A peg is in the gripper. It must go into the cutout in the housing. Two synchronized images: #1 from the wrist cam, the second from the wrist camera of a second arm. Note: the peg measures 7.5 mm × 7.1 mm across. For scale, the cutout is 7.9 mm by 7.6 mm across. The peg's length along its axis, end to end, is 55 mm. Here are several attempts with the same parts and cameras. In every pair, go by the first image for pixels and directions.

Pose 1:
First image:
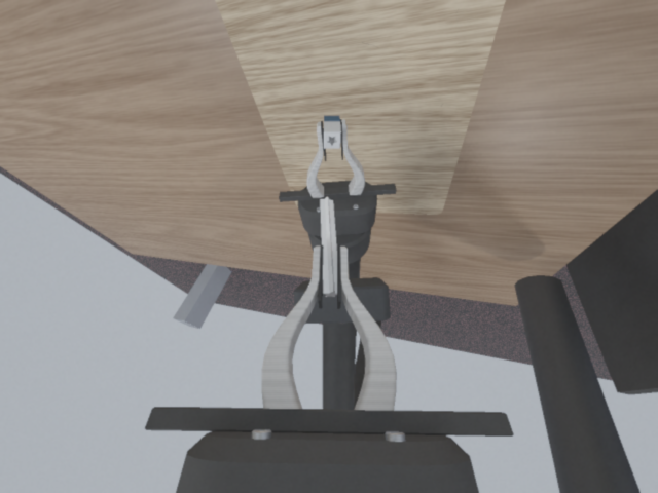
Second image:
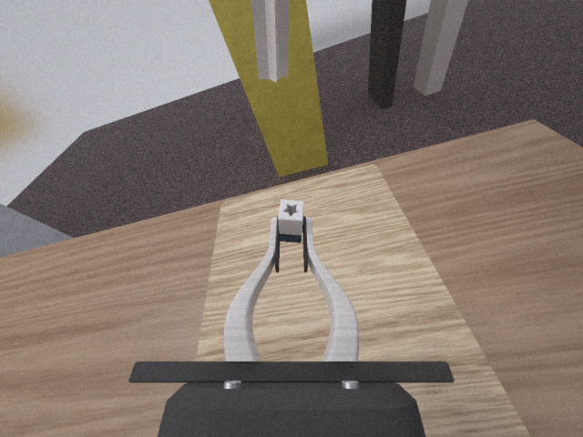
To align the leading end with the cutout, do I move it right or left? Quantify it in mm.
Right, 4.7 mm
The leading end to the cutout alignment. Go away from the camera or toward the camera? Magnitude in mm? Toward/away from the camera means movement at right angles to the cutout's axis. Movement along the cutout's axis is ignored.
Toward, 1.6 mm
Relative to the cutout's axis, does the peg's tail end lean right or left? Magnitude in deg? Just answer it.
Right, 2°
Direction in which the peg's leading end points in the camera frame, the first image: [-0.05, -0.85, 0.52]
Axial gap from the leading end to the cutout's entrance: 57.0 mm

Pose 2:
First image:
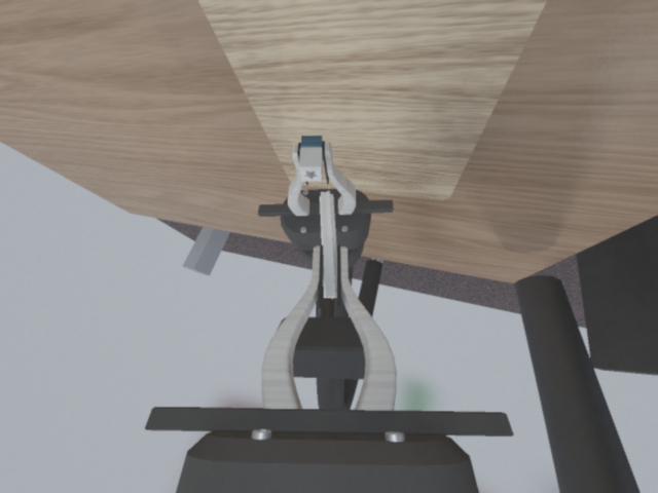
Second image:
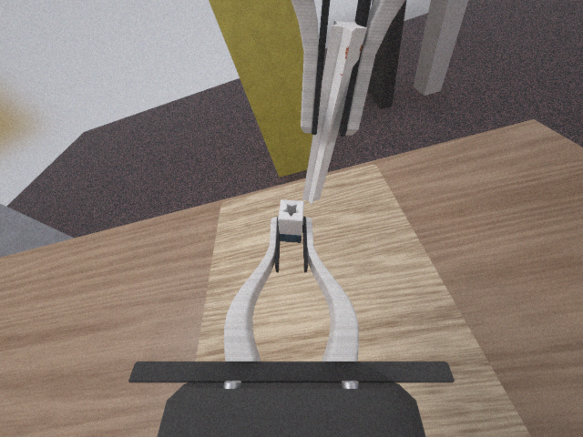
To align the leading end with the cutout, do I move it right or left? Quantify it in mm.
Left, 8.5 mm
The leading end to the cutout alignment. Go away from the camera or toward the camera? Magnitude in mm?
Toward, 0.9 mm
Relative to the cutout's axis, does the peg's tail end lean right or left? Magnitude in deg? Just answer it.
Right, 4°
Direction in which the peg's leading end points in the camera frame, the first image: [-0.05, -0.94, 0.35]
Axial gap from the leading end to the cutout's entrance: 11.6 mm

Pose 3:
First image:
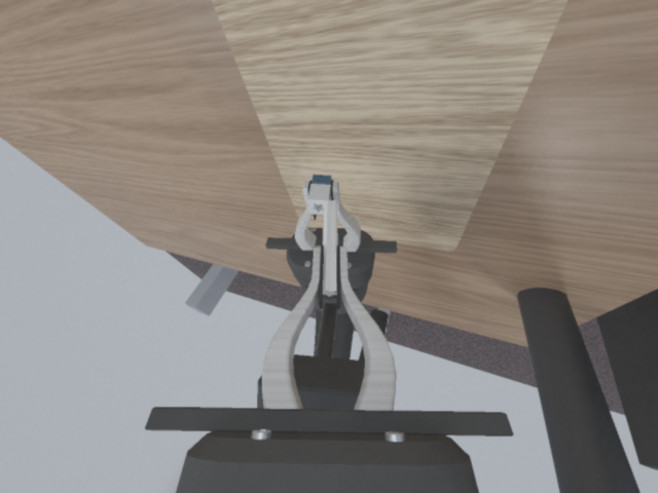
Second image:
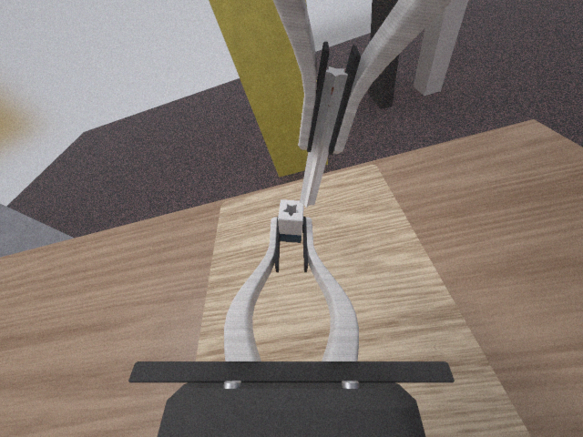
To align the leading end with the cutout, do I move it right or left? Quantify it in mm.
Left, 6.9 mm
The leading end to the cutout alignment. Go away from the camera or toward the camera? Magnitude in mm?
Away, 5.7 mm
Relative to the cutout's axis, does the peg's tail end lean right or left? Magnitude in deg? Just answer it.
Right, 4°
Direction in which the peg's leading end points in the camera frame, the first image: [0.01, -0.82, 0.57]
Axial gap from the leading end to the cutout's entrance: 0.5 mm

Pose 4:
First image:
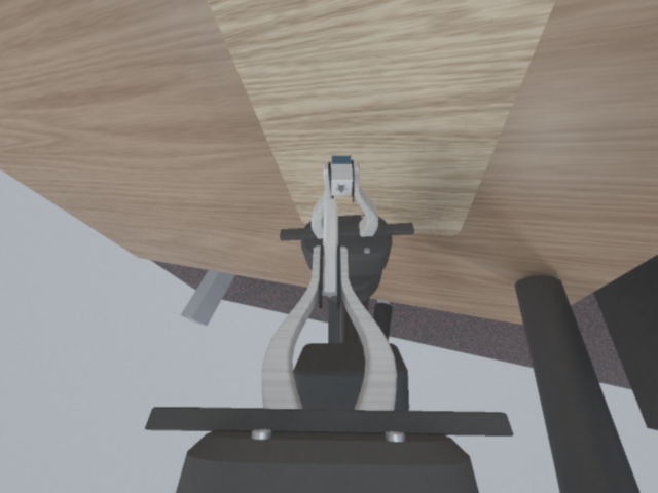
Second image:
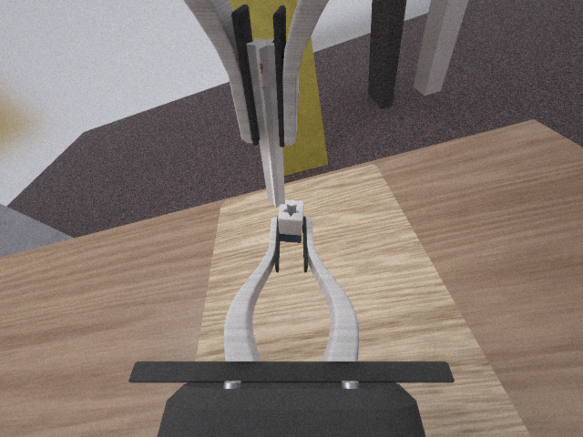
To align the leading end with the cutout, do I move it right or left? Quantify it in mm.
Right, 6.2 mm
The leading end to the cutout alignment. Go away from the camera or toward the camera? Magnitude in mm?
Toward, 2.3 mm
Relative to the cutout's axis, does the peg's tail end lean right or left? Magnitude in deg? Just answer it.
0°
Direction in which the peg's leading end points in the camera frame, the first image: [0.01, -0.84, 0.54]
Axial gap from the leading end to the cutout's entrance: 8.5 mm

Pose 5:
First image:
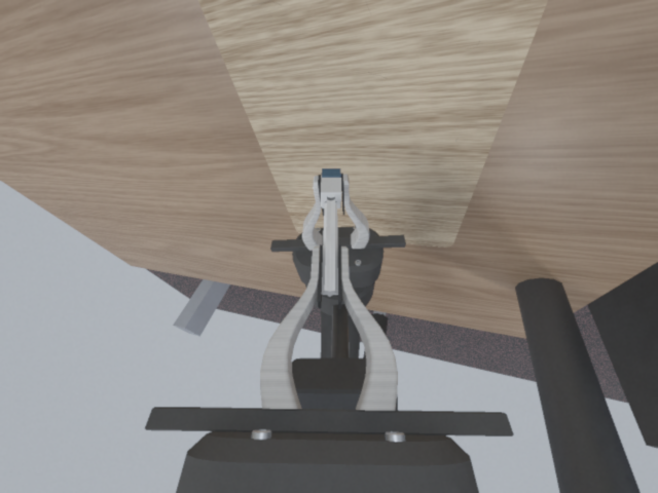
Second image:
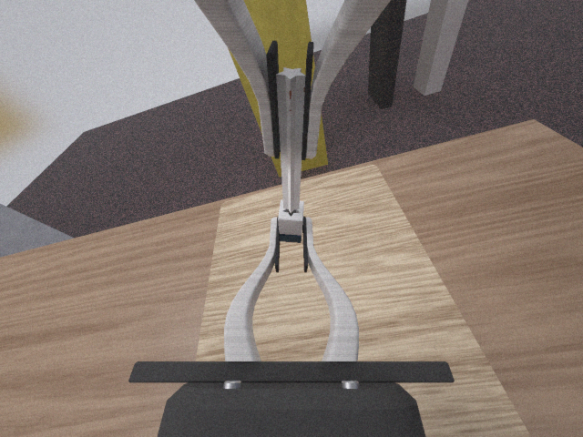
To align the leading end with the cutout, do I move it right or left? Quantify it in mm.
0.0 mm
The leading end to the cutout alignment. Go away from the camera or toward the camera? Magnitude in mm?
Away, 0.1 mm
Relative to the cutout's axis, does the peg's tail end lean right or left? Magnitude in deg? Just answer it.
0°
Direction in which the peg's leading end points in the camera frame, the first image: [0.01, -0.82, 0.57]
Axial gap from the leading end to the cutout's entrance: 2.1 mm
